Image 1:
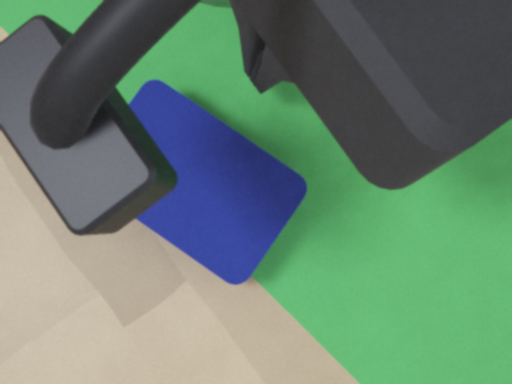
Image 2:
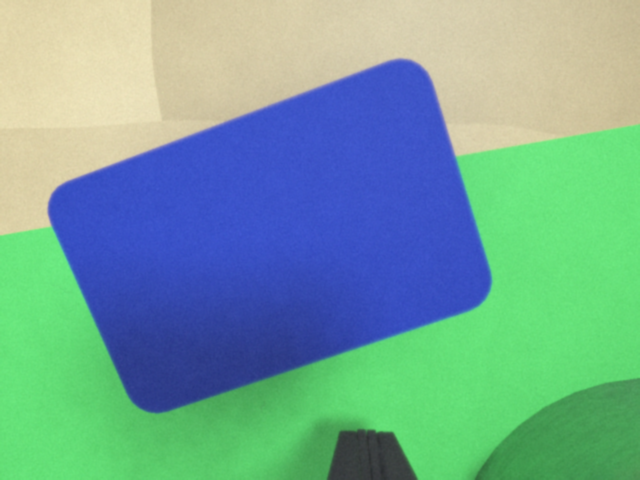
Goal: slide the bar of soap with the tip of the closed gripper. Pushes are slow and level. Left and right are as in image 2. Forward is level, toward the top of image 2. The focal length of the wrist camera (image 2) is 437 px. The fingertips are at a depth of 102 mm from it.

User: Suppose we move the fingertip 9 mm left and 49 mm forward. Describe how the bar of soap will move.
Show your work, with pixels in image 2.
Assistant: The push goes from (364, 453) to (327, 244).
In image 2, it goes mostly up.
The center of mass is at (277, 238).
The push's line passes right of the center of mass.
Pushing up, right of the center of mass, turns it counterclockwise.
Answer: It slides, and turns counterclockwise by about 20° (seen from above).

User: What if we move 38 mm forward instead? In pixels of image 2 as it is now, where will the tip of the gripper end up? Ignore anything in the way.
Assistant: (367, 296)

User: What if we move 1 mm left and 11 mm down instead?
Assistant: (358, 427)
